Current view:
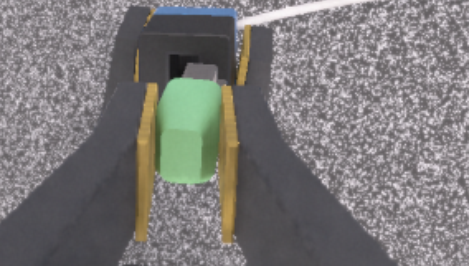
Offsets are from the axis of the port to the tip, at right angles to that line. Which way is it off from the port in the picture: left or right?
Right
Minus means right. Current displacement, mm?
-4.4 mm
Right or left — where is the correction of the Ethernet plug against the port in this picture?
Left
